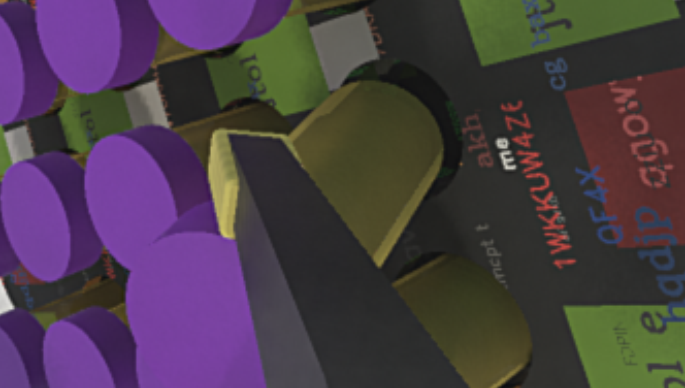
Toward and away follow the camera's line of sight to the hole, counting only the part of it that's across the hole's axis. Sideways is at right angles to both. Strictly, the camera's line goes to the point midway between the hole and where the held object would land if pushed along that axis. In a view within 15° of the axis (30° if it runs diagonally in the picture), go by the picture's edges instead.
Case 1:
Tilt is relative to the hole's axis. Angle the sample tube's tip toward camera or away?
toward
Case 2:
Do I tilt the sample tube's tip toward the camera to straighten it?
Yes.
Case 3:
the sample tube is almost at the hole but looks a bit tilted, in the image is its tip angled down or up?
its tip is angled up.
